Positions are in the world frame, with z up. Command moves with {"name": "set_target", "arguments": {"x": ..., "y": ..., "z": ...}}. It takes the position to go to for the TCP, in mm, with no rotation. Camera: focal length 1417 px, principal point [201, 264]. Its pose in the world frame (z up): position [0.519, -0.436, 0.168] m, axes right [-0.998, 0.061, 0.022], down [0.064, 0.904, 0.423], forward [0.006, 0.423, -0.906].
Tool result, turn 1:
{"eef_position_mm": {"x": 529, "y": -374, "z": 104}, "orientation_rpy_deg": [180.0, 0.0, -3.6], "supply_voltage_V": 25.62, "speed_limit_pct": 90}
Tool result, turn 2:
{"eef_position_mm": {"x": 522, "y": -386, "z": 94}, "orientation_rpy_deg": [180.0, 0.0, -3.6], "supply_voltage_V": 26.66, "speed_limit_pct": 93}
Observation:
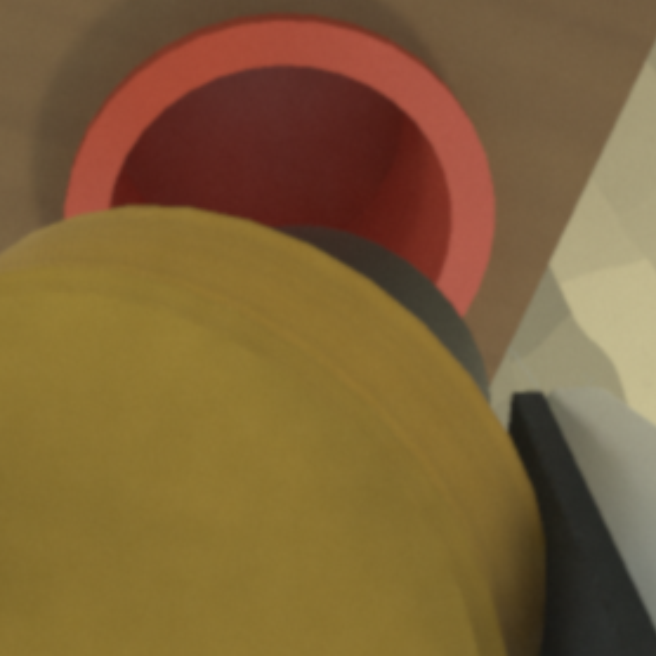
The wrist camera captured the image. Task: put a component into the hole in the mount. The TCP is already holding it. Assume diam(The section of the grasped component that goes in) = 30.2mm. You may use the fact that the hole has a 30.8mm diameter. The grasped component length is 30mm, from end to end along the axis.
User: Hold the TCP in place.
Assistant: {"name": "set_target", "arguments": {"x": 522, "y": -386, "z": 94}}

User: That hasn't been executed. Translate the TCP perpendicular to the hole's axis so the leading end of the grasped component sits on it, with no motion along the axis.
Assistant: {"name": "set_target", "arguments": {"x": 523, "y": -387, "z": 94}}

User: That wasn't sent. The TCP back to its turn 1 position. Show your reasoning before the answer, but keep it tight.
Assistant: Now at {"x": 522, "y": -386, "z": 94}
Move by {"x": 7, "y": 12, "z": 10}
x: 522 + 7 = 529
y: -386 + 12 = -374
z: 94 + 10 = 104
Answer: {"name": "set_target", "arguments": {"x": 529, "y": -374, "z": 104}}
